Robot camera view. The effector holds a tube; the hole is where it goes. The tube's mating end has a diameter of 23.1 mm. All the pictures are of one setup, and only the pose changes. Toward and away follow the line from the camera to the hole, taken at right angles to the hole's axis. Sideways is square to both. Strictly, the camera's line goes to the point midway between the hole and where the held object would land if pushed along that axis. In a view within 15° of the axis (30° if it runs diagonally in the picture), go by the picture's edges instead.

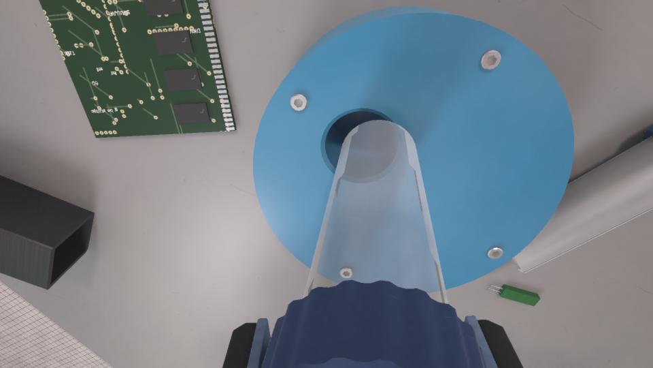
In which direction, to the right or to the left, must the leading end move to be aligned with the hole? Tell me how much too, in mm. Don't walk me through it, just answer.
Left, 5.1 mm

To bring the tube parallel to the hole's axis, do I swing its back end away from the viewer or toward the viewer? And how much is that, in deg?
Away, 1°
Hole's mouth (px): (361, 147)
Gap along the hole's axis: 6.8 mm

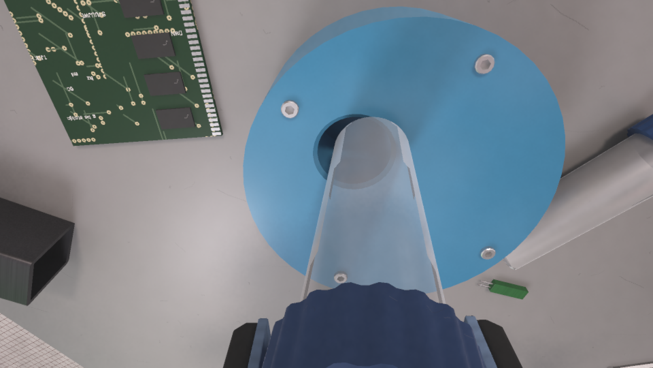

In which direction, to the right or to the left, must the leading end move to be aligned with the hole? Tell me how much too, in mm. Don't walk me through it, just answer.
Left, 5.4 mm

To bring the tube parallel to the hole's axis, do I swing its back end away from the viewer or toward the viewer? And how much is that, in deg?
Away, 2°
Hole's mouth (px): (354, 153)
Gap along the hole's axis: 3.7 mm

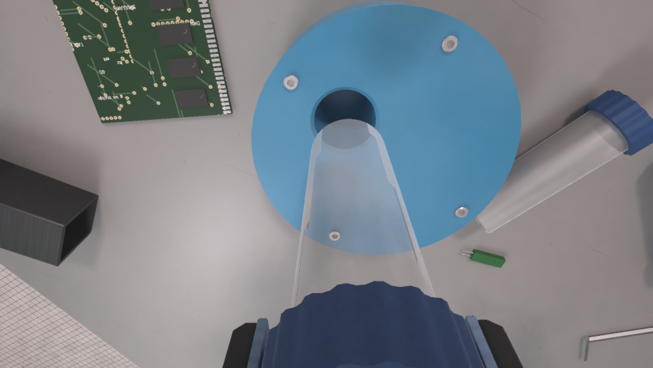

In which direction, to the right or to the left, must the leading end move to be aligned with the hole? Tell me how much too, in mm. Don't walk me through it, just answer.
0.0 mm

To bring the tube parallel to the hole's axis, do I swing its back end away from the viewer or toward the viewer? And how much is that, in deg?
0°
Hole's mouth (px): (345, 121)
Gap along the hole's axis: 29.3 mm

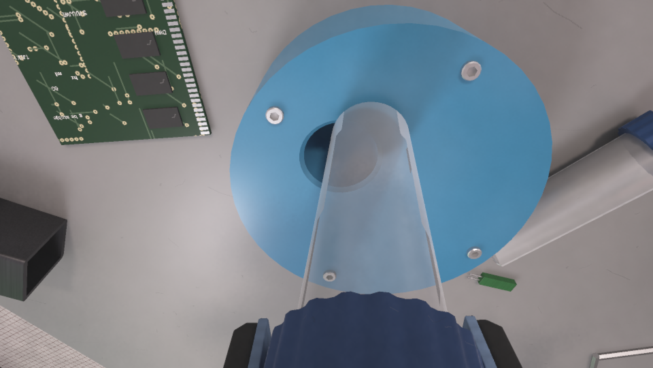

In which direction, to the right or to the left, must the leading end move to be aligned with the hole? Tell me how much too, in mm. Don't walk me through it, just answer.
Left, 9.8 mm
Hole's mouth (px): (340, 158)
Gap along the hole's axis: 2.3 mm

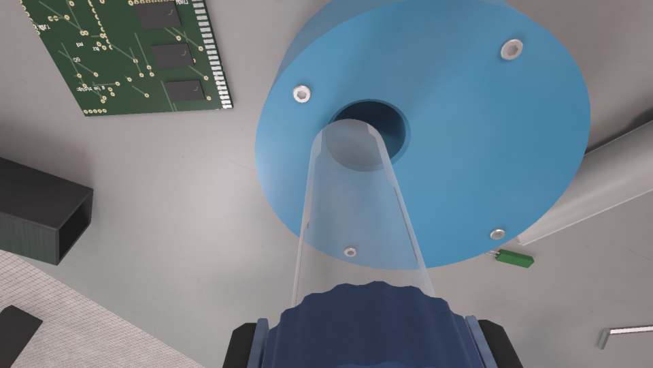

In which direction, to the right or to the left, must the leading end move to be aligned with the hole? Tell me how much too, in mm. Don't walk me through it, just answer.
Right, 6.3 mm

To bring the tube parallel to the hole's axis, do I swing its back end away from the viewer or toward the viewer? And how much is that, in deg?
Away, 10°
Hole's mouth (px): (367, 138)
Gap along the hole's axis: 4.3 mm

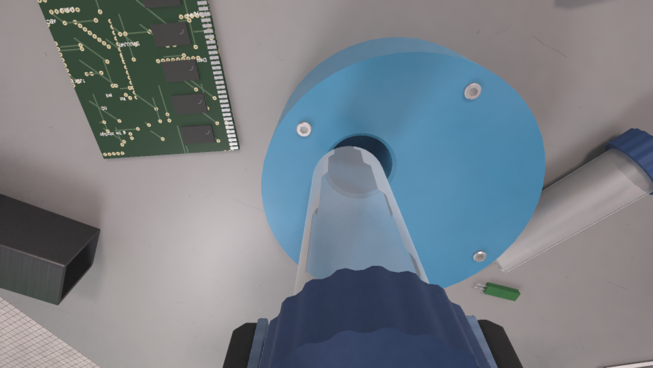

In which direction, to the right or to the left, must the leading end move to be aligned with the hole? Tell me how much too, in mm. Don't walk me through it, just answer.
Right, 4.5 mm

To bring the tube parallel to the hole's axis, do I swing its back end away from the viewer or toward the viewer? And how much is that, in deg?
Away, 8°
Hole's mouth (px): (359, 167)
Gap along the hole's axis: 15.7 mm

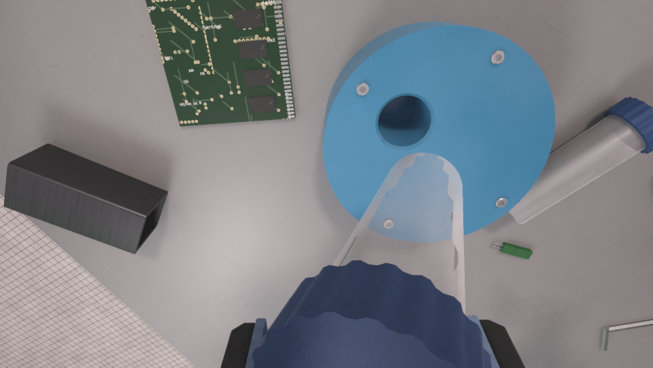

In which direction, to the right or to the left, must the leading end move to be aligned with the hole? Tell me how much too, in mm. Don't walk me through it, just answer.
Right, 5.5 mm

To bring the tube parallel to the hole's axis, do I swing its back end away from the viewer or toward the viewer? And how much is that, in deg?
Away, 16°
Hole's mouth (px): (405, 122)
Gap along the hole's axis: 56.2 mm

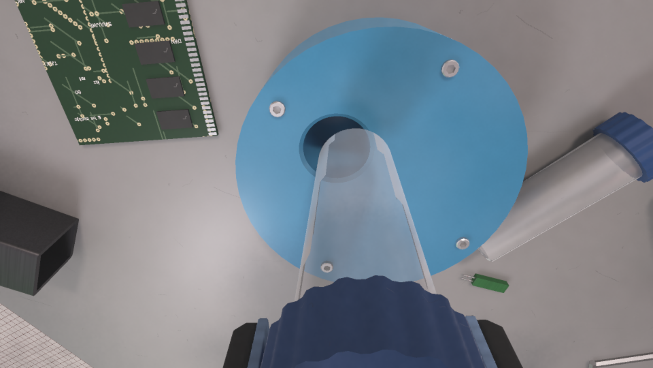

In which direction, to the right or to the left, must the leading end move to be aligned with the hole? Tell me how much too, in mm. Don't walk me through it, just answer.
Left, 5.7 mm

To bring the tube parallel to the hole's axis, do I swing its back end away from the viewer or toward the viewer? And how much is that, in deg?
Away, 3°
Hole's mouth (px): (336, 150)
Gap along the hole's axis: 14.4 mm
